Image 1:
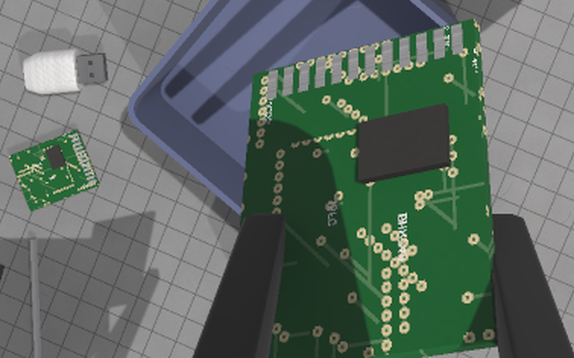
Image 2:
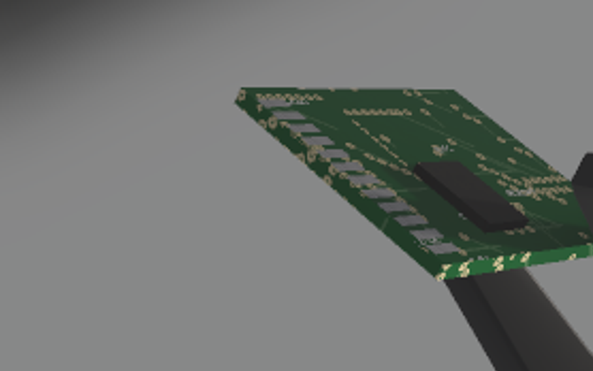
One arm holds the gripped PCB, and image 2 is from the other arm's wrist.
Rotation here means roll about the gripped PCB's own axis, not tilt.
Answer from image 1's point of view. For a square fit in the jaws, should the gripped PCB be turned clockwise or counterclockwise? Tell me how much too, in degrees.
Clockwise, 25°

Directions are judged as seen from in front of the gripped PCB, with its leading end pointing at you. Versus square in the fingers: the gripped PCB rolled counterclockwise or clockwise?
Clockwise

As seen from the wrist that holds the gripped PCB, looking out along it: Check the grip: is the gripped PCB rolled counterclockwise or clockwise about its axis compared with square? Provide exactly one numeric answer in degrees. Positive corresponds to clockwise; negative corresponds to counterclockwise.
-25

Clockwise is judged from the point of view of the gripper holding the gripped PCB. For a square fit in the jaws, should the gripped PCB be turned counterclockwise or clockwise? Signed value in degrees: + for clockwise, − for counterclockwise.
25
